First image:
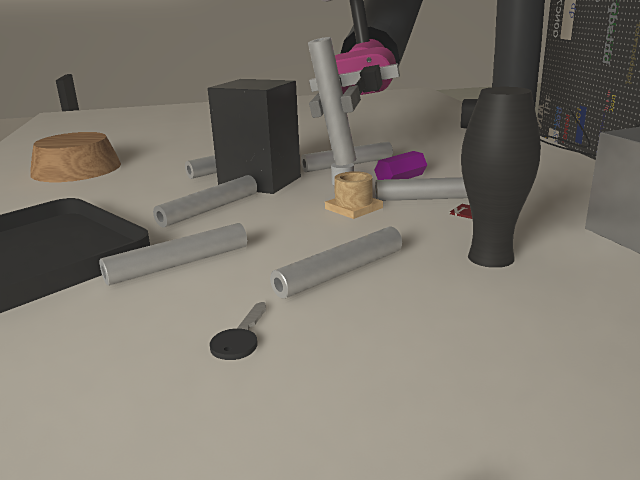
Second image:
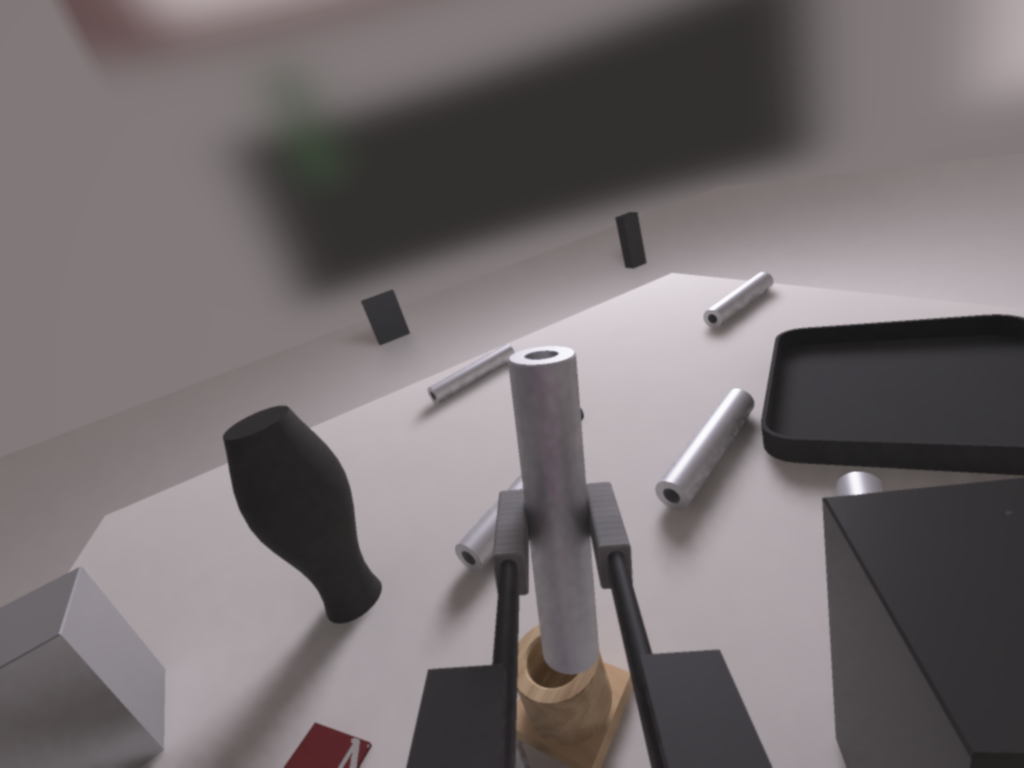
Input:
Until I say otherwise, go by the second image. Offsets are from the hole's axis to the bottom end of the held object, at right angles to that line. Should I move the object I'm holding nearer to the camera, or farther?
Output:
I should move it farther.

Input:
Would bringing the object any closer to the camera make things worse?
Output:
Yes

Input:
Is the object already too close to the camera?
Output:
Yes

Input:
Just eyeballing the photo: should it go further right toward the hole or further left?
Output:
It should go further left.

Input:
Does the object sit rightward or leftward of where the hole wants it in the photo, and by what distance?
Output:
Rightward, 6.3 mm

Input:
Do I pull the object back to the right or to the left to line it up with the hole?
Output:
left

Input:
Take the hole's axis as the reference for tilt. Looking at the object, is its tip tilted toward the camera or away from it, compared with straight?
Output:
toward

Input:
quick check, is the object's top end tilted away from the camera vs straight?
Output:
yes

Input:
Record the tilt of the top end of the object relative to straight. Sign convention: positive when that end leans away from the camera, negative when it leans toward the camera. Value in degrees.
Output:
4°

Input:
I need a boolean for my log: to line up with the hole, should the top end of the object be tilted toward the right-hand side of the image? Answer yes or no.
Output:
no
